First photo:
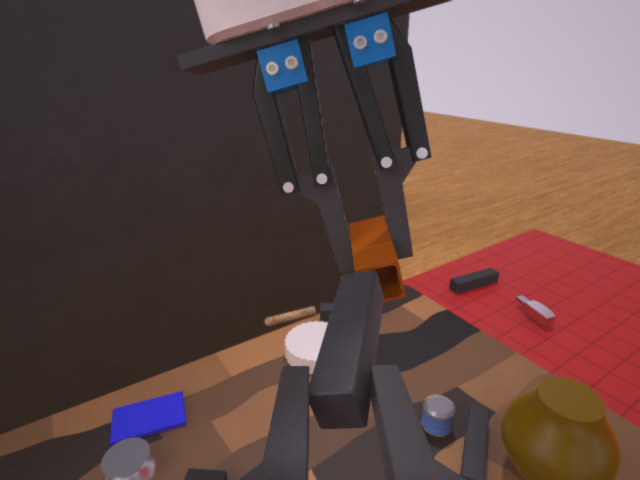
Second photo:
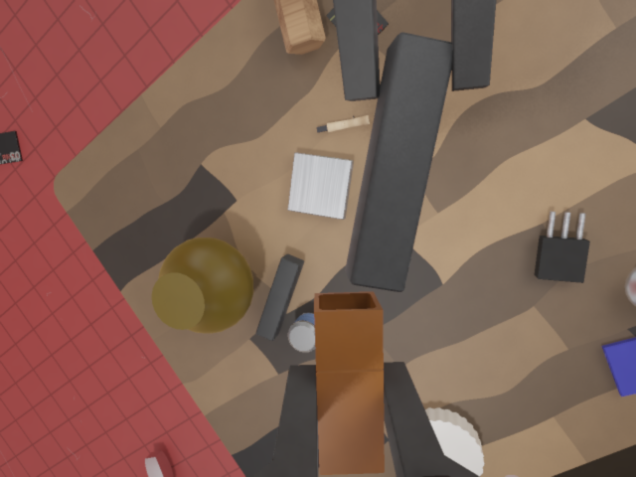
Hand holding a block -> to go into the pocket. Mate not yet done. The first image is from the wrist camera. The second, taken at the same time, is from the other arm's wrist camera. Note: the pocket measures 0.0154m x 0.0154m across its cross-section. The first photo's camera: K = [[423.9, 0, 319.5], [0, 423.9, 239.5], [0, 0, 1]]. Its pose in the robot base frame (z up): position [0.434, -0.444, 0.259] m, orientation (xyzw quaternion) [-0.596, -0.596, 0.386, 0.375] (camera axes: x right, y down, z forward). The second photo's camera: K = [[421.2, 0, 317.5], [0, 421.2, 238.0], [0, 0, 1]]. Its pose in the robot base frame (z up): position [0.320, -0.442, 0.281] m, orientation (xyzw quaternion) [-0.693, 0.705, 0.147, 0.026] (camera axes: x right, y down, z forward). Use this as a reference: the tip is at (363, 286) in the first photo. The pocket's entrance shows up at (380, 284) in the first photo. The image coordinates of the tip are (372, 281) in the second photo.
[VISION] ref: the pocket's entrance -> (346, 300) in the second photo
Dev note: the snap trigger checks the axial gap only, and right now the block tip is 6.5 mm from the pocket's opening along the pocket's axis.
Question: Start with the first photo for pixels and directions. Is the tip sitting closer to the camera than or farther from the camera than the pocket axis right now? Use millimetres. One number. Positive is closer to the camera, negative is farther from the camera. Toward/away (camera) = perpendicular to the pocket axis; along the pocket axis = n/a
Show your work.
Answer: The first photo: tip at (363, 286), pocket at (380, 284)
The second photo: tip at (372, 281), pocket at (346, 300)
Let g be the gap along the axis, d the offset away from the first photo's camera, and s the offset to the right in the first photo
s ≈ -7.2 mm
In the first photo it looks -0.5 mm out along the axis: 0.55 g + 0.84 d + 0.03 s = -0.5
In the second photo it looks 5.0 mm out along the axis: 0.96 g + 0.29 d = 5.0
Solving: g = 6.6 mm, d = -4.7 mm
So: 4.7

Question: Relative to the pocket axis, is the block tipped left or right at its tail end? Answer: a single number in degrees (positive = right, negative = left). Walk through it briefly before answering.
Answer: Tip at (363, 286)
50 mm back along its center line: (342, 381)
If it were straight, that would be at (377, 380)
The difference has a component of 34.9 px left
At about 3.42 px/mm, that's 34.9 / 3.42 = 10.2 mm
Its tail end leans asin(10.2 / 50) = 12° that way, so its tip points right
So: -12

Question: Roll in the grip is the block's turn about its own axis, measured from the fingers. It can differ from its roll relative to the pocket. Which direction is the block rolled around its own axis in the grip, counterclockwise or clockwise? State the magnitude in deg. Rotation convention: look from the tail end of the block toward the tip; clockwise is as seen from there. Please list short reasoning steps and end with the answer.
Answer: Across its tip, its midline runs from (347, 288) to (379, 284)
Square in the fingers, that would run from (346, 284) to (379, 288)
So it's rolled about 18° counterclockwise
So: counterclockwise, 18°

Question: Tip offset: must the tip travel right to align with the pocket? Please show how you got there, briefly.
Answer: Tip at (363, 286), pocket at (380, 284)
Gap along the axis ≈ 6.5 mm
Pushed straight in, it lands at (361, 278)
Its miss has a component of 17.6 px left
Scale that way ≈ 2.44 px/mm
Offset = 17.6 / 2.44 = 7.2 mm
So: yes

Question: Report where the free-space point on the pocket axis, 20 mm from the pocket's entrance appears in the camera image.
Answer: (387, 313)

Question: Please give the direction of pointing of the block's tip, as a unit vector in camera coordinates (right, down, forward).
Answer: [0.21, -0.47, 0.86]

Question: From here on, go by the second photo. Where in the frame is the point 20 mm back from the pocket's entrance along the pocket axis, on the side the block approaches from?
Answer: (344, 230)

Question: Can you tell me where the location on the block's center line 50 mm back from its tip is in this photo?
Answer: (411, 90)

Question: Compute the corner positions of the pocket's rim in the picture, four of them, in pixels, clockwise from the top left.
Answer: (318, 294), (369, 292), (377, 308), (319, 310)

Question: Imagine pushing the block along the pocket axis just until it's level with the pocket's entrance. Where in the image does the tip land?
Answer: (373, 305)

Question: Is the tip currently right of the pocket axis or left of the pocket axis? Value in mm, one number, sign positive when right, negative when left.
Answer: 7.4

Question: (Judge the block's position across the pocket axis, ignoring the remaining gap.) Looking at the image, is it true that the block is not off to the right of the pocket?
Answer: No
